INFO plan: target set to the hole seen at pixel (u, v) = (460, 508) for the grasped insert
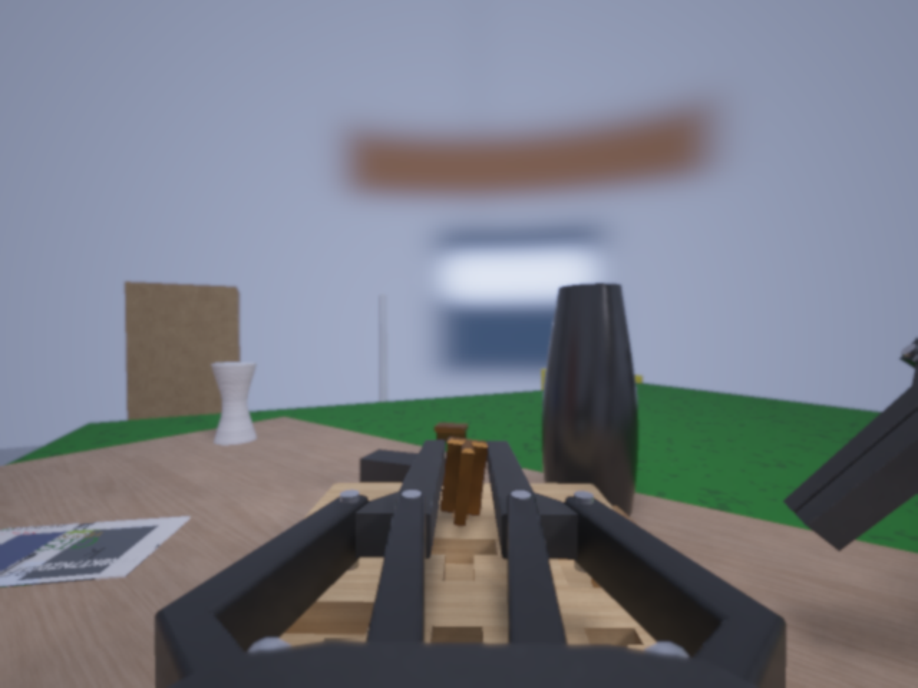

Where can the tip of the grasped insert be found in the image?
(459, 518)
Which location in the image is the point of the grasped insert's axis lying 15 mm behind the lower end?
(464, 479)
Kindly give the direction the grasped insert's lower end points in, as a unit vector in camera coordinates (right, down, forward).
[-0.11, 0.99, 0.02]
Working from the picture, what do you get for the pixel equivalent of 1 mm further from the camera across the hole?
1.0
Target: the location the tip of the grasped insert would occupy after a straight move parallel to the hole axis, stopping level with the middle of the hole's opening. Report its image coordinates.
(459, 526)
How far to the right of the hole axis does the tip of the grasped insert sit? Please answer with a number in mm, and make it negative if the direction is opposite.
-0.5
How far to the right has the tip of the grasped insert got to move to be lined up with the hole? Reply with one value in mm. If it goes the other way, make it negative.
+0.5
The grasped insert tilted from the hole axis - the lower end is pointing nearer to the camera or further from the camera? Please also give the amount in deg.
0°
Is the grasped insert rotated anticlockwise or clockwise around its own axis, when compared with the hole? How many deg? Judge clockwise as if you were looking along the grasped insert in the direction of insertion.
0°
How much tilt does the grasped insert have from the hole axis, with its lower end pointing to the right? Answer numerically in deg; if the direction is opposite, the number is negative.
-7
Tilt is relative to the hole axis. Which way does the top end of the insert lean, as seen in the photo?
Right
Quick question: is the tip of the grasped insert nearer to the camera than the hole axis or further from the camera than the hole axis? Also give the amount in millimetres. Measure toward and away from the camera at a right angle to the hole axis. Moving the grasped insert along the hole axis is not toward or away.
15.3 mm nearer
